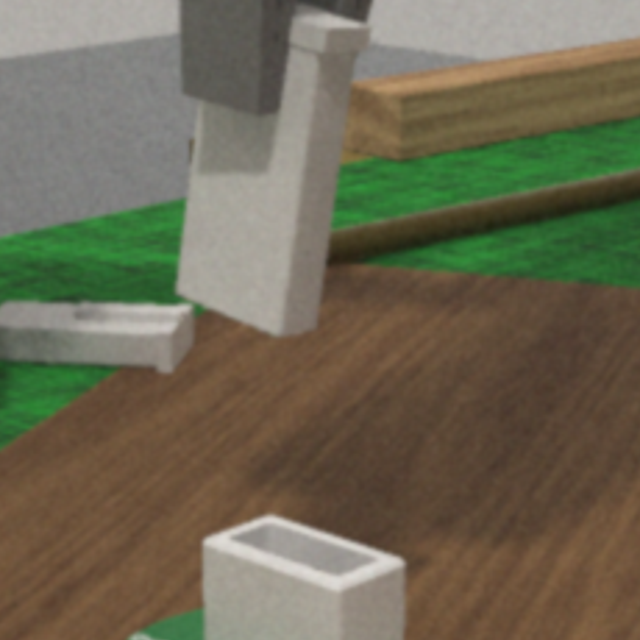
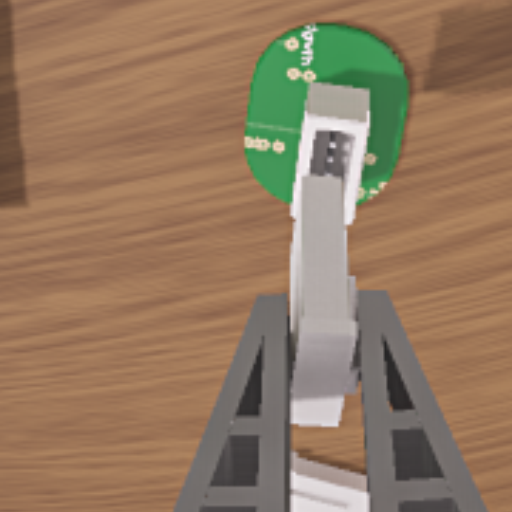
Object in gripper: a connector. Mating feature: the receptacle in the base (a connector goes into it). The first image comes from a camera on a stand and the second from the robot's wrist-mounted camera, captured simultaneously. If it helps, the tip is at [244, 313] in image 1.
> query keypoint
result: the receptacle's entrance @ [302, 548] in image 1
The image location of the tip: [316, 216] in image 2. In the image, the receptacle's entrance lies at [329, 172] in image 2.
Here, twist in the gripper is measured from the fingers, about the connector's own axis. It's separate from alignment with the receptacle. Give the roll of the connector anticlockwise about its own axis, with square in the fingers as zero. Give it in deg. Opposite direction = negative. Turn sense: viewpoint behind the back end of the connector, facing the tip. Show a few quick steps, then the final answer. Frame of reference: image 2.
Across its tip, its midline runs from [295, 214] to [336, 218]
Square in the fingers, that would run from [295, 217] to [337, 215]
So it's rolled about 9° clockwise
So: -9

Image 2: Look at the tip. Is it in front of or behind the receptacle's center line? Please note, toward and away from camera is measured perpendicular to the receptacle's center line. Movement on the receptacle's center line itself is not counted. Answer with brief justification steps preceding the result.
Image 2: tip at [316, 216], receptacle at [329, 172]
Image 1: tip at [244, 313], receptacle at [302, 548]
Let g be the gap along the axis, d the offset away from image 2's camera, and s the offset to the right in image 2
s ≈ -1.2 mm
In image 2 it looks 5.5 mm out along the axis: 0.49 g + 0.87 d + 0.01 s = 5.5
In image 1 it looks 20.7 mm out along the axis: 0.93 g - 0.23 d + 0.28 s = 20.7
Solving: g = 21.2 mm, d = -5.6 mm
So: In front

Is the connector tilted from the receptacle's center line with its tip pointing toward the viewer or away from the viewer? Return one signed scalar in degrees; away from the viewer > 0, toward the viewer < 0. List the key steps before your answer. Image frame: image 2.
Tip at [316, 216]
20 mm back along its center line: [318, 334]
If it were straight, that would be at [307, 316]
The difference has a component of 17.9 px away from the viewer
At about 7.31 px/mm, that's 17.9 / 7.31 = 2.4 mm
Its back end leans asin(2.4 / 20) = 7° that way, so its tip points toward the viewer
So: -7

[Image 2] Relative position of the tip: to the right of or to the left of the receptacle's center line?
Left

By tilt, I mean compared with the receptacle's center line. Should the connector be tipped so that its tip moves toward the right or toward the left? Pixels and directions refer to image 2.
Its tip should move toward the right.

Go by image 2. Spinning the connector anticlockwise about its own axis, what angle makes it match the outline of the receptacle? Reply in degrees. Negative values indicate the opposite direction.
-1
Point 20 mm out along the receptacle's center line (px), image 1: [303, 334]
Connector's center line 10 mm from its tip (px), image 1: [259, 203]
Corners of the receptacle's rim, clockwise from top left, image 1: [226, 538], [270, 521], [381, 559], [337, 577]
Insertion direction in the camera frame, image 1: [-0.01, 0.94, 0.34]
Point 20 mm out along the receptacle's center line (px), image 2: [323, 250]
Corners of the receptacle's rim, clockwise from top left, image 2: [315, 127], [356, 133], [342, 215], [303, 210]
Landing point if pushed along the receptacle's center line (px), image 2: [323, 137]
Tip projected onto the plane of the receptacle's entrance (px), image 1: [246, 538]

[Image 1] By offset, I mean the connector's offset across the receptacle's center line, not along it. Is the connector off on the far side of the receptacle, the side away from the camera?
Yes

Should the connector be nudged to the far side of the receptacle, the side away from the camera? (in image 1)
No
